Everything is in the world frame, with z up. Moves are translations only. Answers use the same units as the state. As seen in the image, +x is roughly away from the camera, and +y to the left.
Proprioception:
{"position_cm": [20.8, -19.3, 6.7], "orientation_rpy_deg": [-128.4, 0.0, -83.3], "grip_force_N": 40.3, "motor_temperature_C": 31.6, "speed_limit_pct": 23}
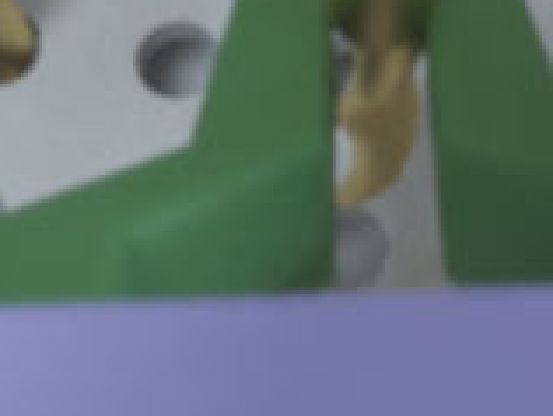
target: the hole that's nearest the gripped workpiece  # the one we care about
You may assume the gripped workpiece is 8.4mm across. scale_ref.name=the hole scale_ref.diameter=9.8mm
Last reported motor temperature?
31.6 C
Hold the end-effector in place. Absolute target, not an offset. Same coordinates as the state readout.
[20.8, -19.3, 6.7]
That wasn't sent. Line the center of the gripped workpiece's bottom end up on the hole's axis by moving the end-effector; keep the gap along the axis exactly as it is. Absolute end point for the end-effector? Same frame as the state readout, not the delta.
[20.7, -19.0, 6.7]
